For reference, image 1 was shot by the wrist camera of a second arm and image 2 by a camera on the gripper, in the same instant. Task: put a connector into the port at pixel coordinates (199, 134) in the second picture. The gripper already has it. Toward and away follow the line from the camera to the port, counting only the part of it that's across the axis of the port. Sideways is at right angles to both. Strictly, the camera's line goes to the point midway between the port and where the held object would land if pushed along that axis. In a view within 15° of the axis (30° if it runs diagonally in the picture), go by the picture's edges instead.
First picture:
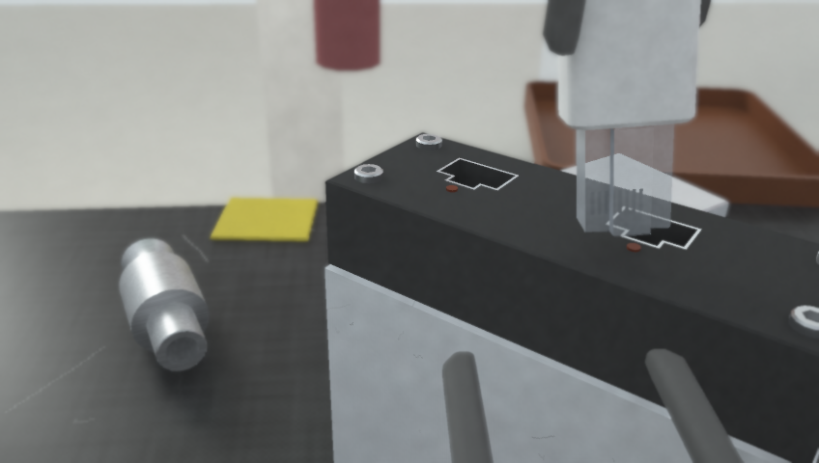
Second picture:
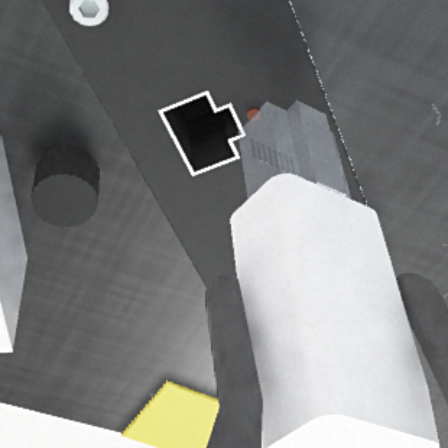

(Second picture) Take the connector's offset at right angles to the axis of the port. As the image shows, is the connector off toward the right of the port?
Yes
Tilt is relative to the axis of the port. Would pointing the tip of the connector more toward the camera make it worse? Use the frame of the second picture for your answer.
Yes
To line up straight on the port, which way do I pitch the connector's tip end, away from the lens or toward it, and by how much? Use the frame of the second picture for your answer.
Away from the lens, 11°
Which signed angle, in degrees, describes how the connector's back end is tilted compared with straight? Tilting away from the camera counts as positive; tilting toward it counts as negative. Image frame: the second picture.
+11°
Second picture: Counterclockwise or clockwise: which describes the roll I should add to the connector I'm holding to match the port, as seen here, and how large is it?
Clockwise, 34°.
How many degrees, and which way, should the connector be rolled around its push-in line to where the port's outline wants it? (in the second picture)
34° clockwise.
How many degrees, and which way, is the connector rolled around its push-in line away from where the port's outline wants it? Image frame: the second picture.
34° counterclockwise.
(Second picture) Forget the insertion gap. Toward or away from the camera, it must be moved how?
Away from the camera
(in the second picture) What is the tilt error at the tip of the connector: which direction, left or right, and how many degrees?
Right, 3°
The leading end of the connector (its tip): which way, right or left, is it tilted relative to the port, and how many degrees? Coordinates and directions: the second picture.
Right, 3°
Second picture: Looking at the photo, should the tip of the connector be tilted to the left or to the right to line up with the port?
To the left.
